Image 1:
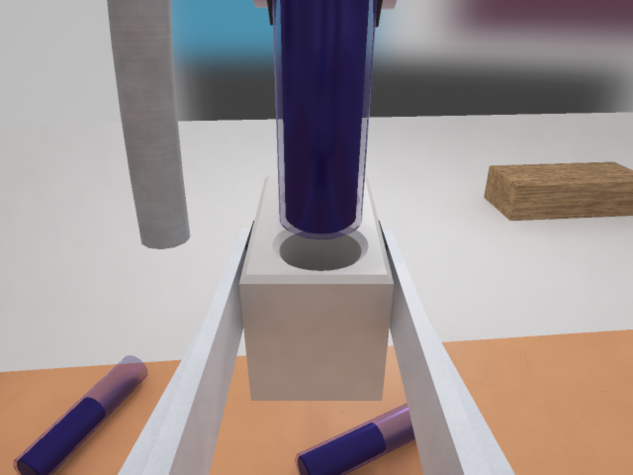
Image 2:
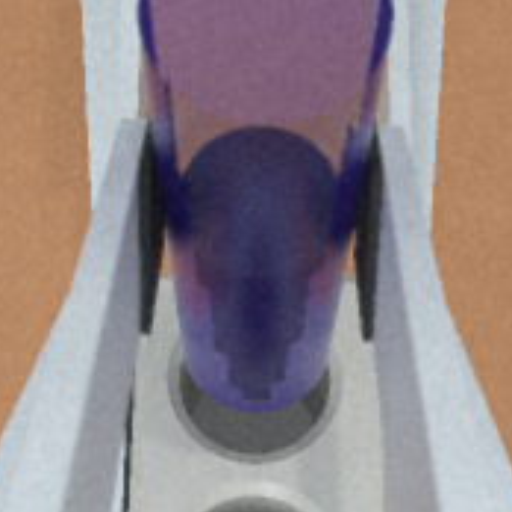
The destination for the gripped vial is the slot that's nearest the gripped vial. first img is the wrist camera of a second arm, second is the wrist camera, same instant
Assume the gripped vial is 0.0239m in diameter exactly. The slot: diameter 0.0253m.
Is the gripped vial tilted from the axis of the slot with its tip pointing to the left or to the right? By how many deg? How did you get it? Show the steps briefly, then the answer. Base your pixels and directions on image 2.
Tip at [256, 340]
50 mm back along its center line: [259, 223]
If it were straight, that would be at [264, 224]
The difference has a component of 4.6 px to the left
At about 7.84 px/mm, that's 4.6 / 7.84 = 0.6 mm
Its rear end leans asin(0.6 / 50) = 1° that way, so its tip points to the right
Answer: 1° right

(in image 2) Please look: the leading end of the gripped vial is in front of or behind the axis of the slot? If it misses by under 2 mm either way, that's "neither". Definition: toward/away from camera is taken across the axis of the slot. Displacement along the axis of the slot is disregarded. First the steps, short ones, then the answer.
Image 2: tip at [256, 340], slot at [255, 375]
Image 1: tip at [320, 220], slot at [320, 243]
Let g be the gap along the axis, d the offset away from image 2's camera, and s the offset to the right in image 2
s ≈ -0.2 mm
In image 2 it looks 5.4 mm out along the axis: 0.27 g + 0.96 d = 5.4
In image 1 it looks 6.7 mm out along the axis: 0.86 g - 0.51 d + 0.03 s = 6.7
Solving: g = 9.5 mm, d = 2.9 mm
Answer: Behind
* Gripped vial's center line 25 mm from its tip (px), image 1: [322, 136]
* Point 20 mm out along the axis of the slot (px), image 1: [320, 183]
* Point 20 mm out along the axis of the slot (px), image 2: [257, 339]
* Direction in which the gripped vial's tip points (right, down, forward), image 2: [-0.01, 0.43, 0.90]
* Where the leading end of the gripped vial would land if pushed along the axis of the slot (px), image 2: [255, 357]
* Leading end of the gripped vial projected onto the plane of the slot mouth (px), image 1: [320, 248]

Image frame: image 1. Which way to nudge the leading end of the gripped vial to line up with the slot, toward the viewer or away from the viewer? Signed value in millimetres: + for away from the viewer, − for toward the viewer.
2.9

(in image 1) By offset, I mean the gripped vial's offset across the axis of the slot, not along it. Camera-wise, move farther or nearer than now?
Farther
